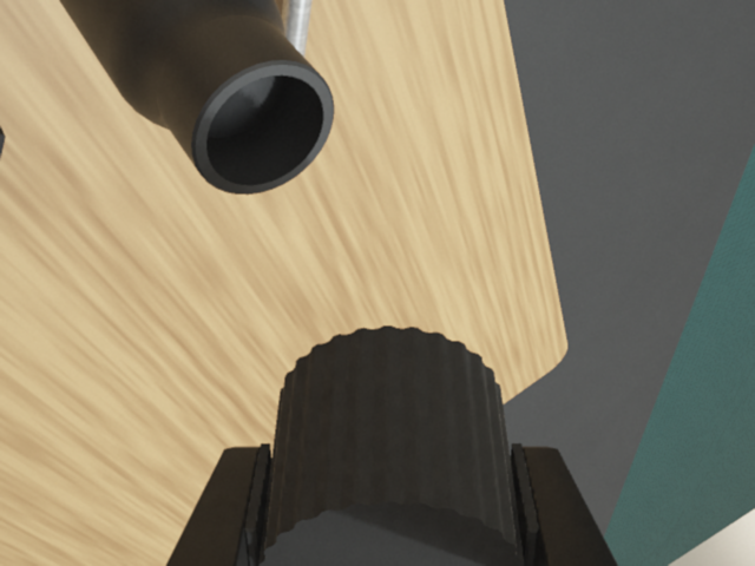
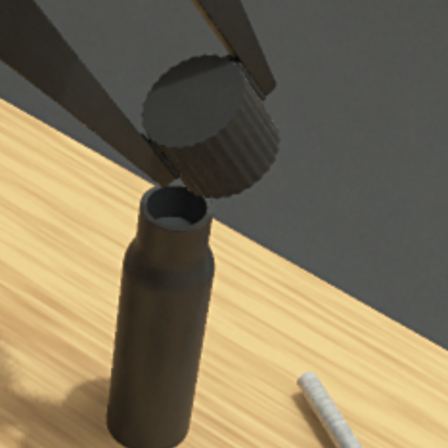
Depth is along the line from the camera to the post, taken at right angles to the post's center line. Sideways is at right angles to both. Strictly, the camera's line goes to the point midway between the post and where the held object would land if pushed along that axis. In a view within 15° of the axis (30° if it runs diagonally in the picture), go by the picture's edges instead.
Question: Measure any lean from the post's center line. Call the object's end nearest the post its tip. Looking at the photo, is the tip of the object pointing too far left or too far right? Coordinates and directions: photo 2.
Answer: It's pointing too far right.
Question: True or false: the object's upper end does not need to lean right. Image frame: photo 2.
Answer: false
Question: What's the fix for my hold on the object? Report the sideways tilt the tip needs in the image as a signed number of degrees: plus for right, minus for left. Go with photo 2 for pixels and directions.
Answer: -27°
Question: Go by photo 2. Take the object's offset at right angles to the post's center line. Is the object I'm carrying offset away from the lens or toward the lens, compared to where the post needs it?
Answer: It's offset toward the lens.
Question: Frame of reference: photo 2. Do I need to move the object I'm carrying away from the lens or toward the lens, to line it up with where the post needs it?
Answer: I need to move it away from the lens.
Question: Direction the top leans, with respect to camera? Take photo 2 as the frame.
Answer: Toward the camera.
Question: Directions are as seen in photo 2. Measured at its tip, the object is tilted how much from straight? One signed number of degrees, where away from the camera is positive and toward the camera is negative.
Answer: +16°
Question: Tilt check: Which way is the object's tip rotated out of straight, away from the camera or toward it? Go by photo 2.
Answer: The tip is rotated 16° away from the camera.
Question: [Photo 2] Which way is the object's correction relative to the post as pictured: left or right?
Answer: Left
